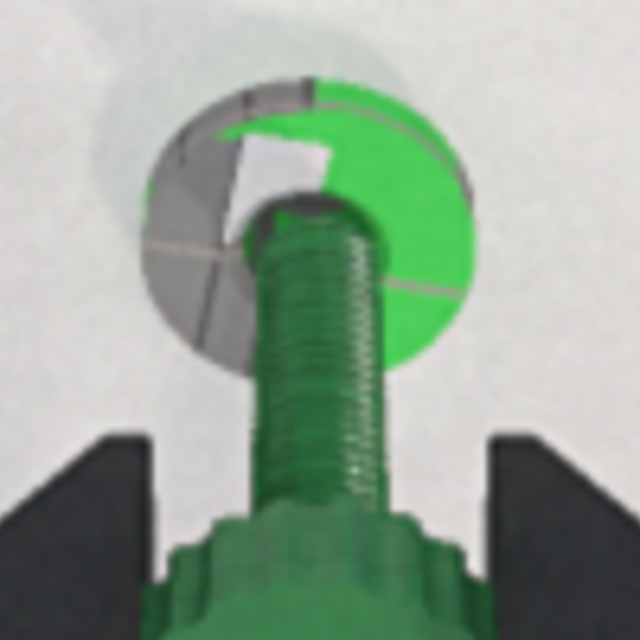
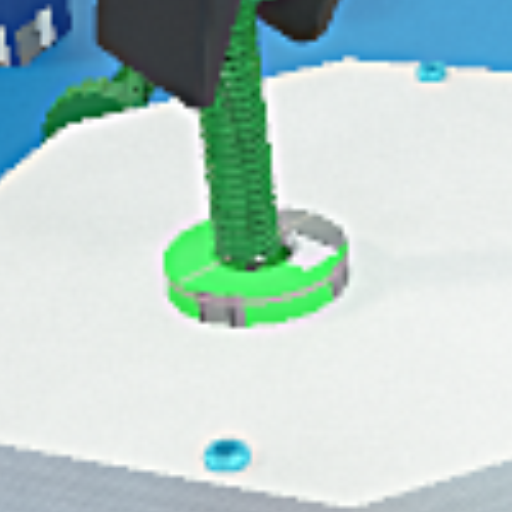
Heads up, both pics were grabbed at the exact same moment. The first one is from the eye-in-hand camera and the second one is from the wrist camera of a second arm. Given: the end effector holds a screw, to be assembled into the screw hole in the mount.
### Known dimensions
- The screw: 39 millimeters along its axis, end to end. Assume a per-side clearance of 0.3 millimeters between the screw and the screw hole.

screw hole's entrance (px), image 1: (308, 256)
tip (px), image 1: (319, 264)
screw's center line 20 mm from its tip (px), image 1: (319, 469)
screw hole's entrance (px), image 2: (255, 249)
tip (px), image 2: (247, 249)
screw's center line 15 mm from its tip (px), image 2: (234, 131)
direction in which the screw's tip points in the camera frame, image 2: [0.10, 0.93, 0.34]
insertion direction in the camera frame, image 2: [0.10, 0.93, 0.34]
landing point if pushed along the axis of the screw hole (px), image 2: (248, 251)
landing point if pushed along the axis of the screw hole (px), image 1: (319, 262)
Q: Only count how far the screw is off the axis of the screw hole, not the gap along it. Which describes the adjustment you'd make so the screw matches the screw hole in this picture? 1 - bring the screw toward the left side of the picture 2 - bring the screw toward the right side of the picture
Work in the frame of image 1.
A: 1
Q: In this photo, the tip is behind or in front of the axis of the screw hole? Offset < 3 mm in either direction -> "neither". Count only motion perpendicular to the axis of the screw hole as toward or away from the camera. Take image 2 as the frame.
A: neither
